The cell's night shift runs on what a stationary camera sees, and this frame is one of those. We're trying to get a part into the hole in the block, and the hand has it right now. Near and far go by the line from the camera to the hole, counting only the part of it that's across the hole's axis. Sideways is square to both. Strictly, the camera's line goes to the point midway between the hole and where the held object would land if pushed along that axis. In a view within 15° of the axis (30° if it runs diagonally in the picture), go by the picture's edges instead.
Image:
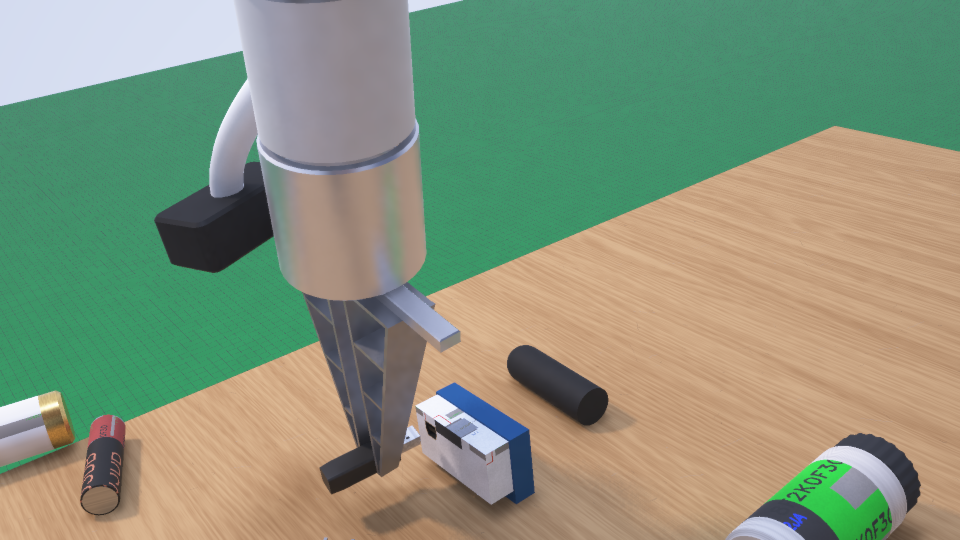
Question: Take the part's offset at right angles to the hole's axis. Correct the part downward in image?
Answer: Yes
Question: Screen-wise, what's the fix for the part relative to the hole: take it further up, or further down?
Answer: Take it further down on the screen.
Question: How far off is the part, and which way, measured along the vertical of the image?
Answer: 1.1 mm toward the top
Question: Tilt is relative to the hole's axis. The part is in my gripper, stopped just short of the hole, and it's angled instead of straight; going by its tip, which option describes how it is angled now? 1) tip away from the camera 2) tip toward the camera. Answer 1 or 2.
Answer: 2
